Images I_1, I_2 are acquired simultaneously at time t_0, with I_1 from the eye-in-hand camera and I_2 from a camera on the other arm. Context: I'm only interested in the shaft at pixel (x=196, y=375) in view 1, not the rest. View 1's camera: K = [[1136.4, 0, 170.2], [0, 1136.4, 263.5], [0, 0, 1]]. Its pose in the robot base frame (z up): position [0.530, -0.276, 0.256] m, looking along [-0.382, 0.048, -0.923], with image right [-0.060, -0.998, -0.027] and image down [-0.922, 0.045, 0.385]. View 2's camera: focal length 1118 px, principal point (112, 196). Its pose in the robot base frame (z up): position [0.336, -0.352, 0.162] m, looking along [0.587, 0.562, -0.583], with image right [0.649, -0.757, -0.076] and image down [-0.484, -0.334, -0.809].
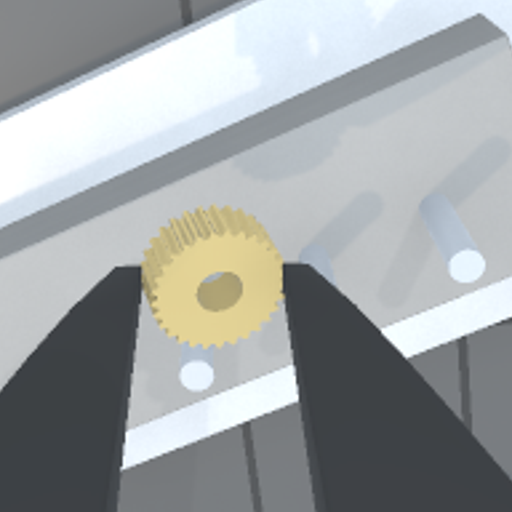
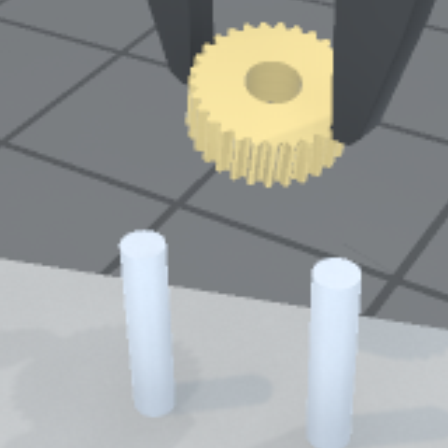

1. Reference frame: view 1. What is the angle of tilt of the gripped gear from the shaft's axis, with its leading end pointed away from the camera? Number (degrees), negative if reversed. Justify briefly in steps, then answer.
Leading end at (206, 263)
10 mm back along its center line: (221, 295)
If it were straight, that would be at (206, 286)
The difference has a component of 9.8 px away from the camera
At about 5.47 px/mm, that's 9.8 / 5.47 = 1.8 mm
Its tail end leans asin(1.8 / 10) = 10° that way, so its leading end points toward the camera
Final answer: -10
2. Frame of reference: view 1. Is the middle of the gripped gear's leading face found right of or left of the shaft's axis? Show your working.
Leading end at (206, 263), shaft at (196, 375)
Gap along the axis ≈ 7.4 mm
Pushed straight on, it lands at (206, 247)
Its miss has a component of 8.8 px right
Scale that way ≈ 5.4 px/mm
Offset = 8.8 / 5.4 = 1.6 mm
Final answer: right
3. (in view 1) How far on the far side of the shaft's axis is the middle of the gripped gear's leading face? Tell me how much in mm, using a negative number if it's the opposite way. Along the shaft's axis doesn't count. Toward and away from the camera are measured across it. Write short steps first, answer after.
View 1: leading end at (206, 263), shaft at (196, 375)
View 2: leading end at (267, 122), shaft at (142, 244)
Let g be the gap along the axis, d the offset away from view 1's camera, and s the offset to the right in view 1
s ≈ 1.6 mm
In view 1 it looks -19.5 mm out along the axis: 0.47 g + 0.88 d - 0.01 s = -19.5
In view 2 it looks 16.5 mm out along the axis: 0.79 g - 0.44 d - 0.44 s = 16.5
Solving: g = 7.3 mm, d = -26.0 mm
Final answer: -26.0
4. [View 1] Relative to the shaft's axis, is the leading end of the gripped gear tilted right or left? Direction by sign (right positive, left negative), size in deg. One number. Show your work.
Leading end at (206, 263)
10 mm back along its center line: (221, 295)
If it were straight, that would be at (206, 286)
The difference has a component of 15.2 px right
At about 5.99 px/mm, that's 15.2 / 5.99 = 2.5 mm
Its tail end leans asin(2.5 / 10) = 14° that way, so its leading end points left
Final answer: -14
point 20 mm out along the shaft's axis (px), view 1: (196, 430)
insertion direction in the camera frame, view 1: [0.03, -0.38, 0.92]
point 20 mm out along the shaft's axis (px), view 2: (133, 122)
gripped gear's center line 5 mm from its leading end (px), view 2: (270, 100)
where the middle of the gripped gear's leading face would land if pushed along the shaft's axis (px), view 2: (266, 164)
